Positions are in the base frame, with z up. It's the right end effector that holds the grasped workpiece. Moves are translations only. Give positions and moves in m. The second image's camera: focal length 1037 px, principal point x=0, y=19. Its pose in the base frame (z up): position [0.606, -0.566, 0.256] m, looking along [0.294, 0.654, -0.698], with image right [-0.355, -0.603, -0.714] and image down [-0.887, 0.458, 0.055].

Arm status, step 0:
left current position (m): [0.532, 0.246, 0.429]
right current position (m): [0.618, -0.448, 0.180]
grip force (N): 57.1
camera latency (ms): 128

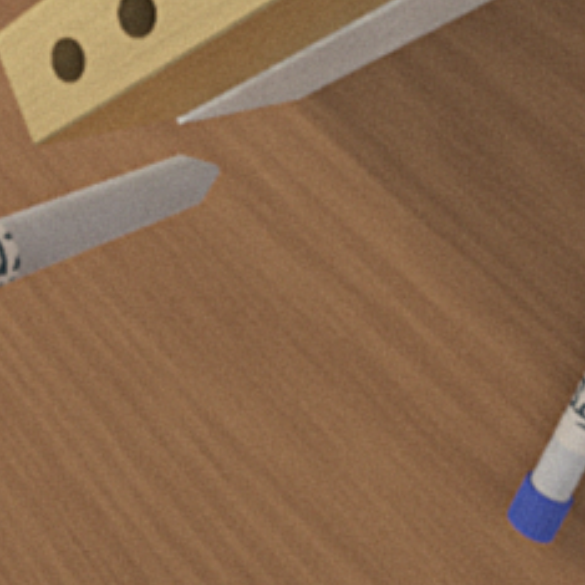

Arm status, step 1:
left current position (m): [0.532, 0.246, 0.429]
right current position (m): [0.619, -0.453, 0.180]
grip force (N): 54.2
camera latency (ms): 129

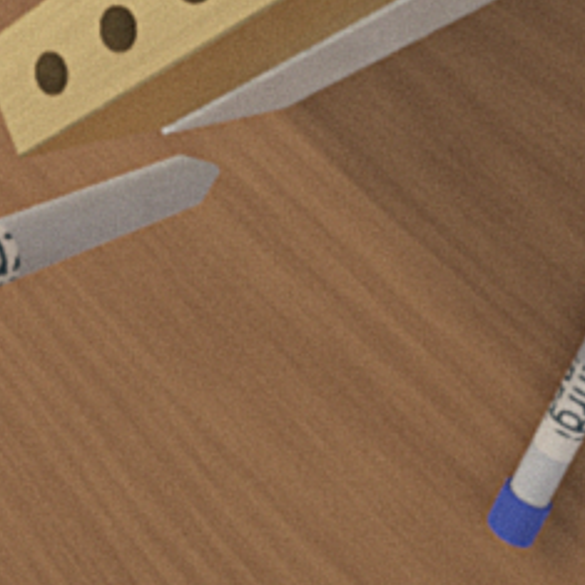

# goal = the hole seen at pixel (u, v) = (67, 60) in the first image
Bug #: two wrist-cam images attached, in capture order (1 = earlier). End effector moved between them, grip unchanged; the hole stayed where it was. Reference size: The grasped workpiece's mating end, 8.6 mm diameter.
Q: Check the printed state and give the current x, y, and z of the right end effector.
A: [0.619, -0.453, 0.180]
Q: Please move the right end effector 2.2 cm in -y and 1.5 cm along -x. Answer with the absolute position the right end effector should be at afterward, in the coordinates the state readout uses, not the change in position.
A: [0.604, -0.475, 0.180]
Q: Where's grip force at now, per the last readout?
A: 54.2 N
